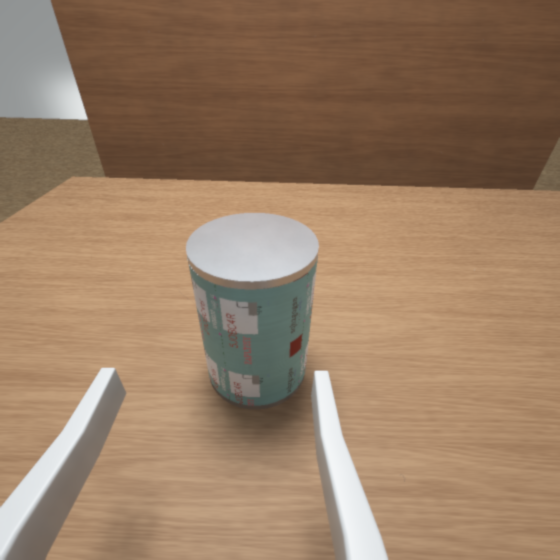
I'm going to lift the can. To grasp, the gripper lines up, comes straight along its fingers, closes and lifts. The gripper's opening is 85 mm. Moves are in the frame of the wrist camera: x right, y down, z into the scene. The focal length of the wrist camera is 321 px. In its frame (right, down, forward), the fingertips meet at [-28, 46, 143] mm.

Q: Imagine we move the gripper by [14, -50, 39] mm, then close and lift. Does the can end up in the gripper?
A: Yes

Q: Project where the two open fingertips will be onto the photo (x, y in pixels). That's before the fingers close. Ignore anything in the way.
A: [179, 271] and [330, 274]

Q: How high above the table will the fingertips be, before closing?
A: 95 mm

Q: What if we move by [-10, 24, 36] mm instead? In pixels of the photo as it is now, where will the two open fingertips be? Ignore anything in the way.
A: [134, 403] and [287, 405]

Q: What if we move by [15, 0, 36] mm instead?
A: [180, 360] and [333, 363]

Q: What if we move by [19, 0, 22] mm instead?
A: [178, 368] and [344, 370]

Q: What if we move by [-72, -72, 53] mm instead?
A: [46, 235] and [186, 237]

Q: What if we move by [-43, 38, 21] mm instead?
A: [57, 443] and [225, 445]

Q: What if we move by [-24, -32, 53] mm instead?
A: [125, 301] and [264, 303]

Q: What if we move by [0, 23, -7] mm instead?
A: [112, 442] and [314, 445]

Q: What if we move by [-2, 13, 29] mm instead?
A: [144, 387] and [303, 390]
